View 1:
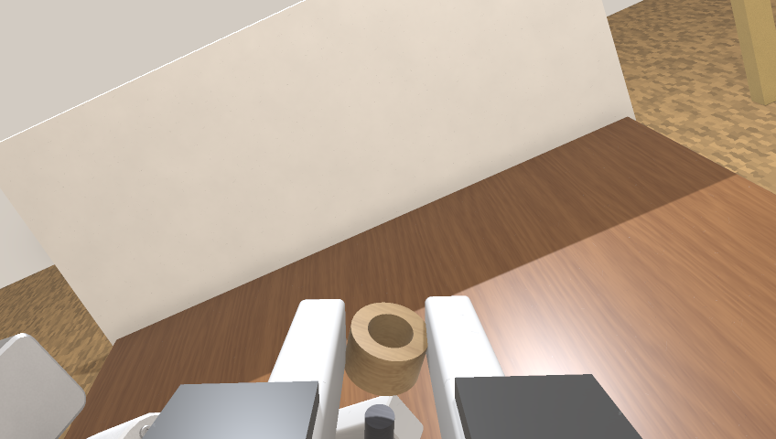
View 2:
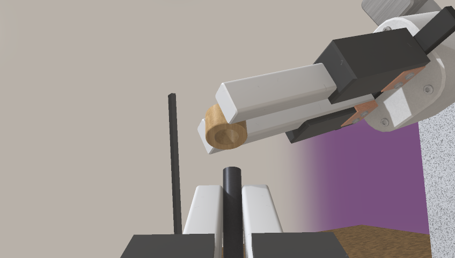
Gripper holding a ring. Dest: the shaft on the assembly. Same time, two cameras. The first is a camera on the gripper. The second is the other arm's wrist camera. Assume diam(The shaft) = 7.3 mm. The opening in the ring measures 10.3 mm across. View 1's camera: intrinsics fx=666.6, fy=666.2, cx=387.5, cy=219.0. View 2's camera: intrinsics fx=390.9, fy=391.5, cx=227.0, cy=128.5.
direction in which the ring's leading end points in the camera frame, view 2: [0.05, 0.75, -0.66]
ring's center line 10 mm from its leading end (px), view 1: (389, 336)
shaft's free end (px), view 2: (231, 170)
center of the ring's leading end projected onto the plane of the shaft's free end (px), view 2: (226, 170)
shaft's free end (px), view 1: (379, 416)
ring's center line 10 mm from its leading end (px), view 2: (225, 119)
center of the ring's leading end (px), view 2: (226, 137)
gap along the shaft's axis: 15.3 mm
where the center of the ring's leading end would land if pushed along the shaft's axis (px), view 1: (380, 409)
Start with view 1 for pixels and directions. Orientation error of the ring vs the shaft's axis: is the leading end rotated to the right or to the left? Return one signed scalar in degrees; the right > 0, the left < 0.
-9
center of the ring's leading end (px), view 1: (381, 365)
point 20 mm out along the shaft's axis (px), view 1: (381, 359)
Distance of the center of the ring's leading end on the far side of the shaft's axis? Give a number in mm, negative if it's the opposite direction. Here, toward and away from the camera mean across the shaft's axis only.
2.1
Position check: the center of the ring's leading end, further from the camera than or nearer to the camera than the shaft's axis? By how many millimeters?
further, 2.1 mm
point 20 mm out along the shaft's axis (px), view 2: (231, 128)
